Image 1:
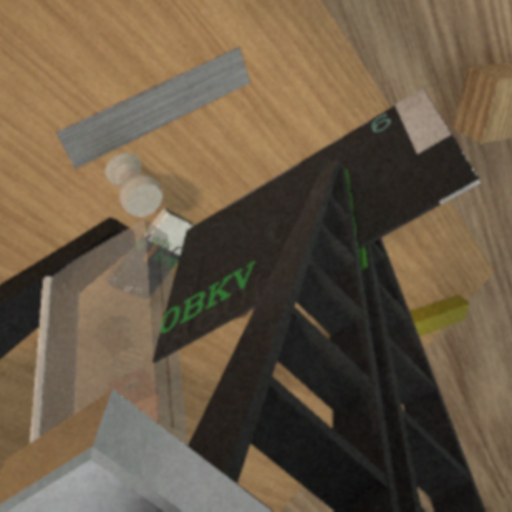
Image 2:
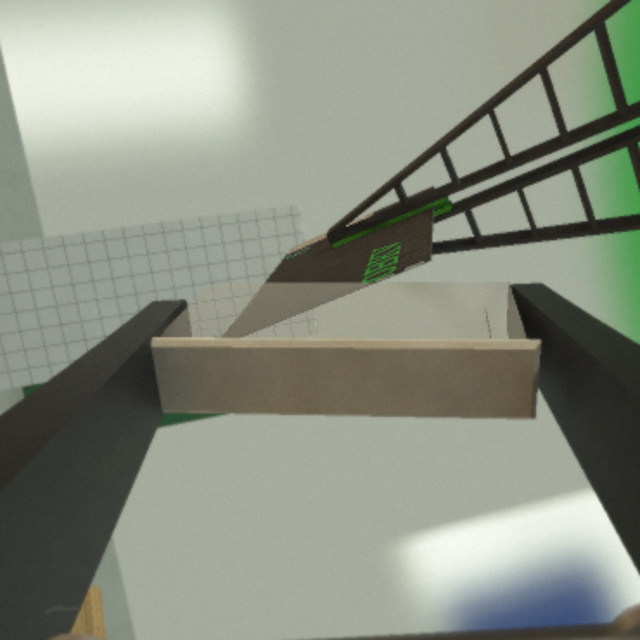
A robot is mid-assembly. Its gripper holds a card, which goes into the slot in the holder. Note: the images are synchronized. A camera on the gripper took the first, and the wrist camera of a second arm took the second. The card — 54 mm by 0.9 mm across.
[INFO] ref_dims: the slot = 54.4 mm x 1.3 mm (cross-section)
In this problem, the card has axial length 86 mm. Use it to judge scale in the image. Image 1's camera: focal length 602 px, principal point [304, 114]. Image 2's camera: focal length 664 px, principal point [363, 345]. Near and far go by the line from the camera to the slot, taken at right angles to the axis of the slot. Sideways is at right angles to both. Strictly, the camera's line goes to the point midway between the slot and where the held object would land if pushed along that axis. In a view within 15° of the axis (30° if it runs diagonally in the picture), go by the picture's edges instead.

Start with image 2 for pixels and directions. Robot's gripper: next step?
Turn the card 22° counterclockwise, as seen from its rear end. Move the card 8.2 mm right and 4.6 mm closer to the camera. Then push it straight in.
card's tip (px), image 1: [172, 287]
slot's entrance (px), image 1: [164, 322]
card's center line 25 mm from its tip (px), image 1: [246, 243]
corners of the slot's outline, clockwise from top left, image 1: [156, 241], [159, 243], [174, 424], [170, 422]
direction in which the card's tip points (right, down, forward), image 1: [-0.84, 0.52, 0.19]
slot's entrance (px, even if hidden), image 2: [358, 306]
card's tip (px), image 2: [318, 304]
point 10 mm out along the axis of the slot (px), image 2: [363, 292]
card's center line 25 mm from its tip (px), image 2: [335, 271]
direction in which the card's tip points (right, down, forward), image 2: [-0.11, 0.40, -0.91]
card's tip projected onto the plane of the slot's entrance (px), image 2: [316, 309]
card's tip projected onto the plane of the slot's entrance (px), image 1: [163, 292]

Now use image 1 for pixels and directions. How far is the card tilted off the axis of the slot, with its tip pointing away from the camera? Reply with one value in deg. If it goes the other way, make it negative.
1
